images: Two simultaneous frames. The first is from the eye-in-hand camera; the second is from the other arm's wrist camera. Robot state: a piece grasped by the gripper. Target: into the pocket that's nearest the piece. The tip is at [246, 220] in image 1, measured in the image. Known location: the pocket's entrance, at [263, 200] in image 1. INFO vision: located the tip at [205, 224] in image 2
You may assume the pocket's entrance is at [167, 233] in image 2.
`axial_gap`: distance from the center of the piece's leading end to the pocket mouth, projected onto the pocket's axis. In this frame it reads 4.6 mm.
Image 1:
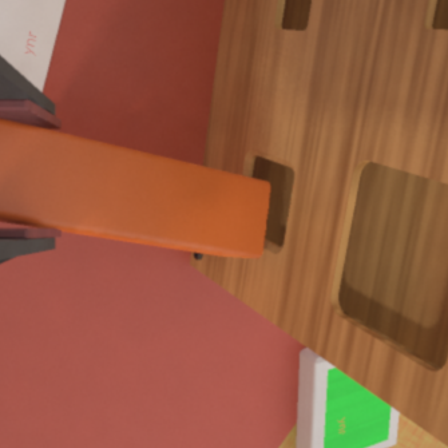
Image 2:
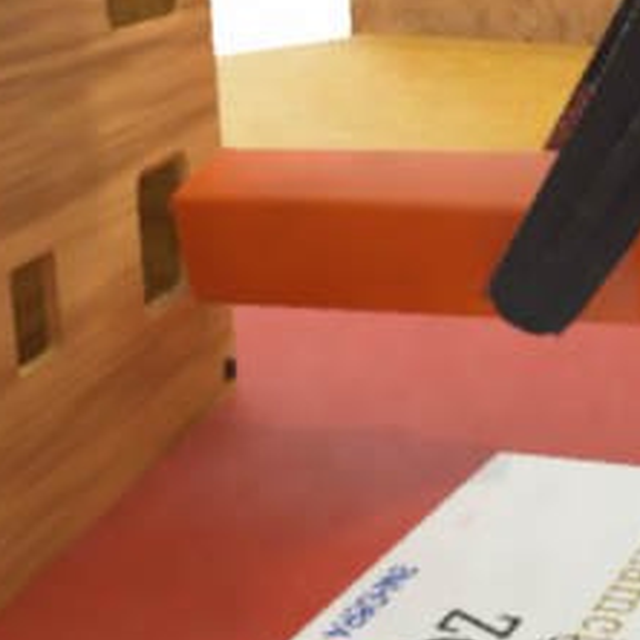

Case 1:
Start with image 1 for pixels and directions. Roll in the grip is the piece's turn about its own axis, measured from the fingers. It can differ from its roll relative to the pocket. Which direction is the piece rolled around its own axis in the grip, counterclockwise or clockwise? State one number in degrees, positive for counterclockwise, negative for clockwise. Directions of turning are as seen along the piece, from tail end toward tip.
0

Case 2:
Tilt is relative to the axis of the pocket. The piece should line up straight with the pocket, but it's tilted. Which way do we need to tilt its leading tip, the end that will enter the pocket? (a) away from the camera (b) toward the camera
b

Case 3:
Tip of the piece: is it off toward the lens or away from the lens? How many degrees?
Away from the lens, 3°

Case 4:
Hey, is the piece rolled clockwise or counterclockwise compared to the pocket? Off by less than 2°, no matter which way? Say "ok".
Counterclockwise

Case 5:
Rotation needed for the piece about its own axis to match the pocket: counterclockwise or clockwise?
Clockwise

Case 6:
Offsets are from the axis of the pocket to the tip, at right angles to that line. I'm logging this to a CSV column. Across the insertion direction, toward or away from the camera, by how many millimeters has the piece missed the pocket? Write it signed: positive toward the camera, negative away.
-1.1

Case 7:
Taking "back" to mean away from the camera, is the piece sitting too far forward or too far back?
too far back

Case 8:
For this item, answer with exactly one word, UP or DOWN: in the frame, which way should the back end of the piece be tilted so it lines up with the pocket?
DOWN

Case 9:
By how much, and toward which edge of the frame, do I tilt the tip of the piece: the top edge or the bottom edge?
9° toward the top edge
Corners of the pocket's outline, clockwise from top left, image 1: [248, 153], [292, 169], [279, 249], [237, 227]
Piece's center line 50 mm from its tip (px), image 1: [66, 185]
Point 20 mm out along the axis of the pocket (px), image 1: [196, 198]
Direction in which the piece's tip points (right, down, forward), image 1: [0.81, 0.15, 0.56]
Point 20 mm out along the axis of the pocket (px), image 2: [285, 234]
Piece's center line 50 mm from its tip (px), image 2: [492, 233]
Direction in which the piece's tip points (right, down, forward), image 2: [-0.92, -0.07, 0.39]
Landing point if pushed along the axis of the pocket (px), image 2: [179, 224]
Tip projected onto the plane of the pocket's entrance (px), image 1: [260, 220]

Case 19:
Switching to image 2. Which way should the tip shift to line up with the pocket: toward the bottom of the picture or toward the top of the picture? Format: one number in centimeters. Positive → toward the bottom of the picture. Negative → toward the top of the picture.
0.15

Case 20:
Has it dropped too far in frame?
No
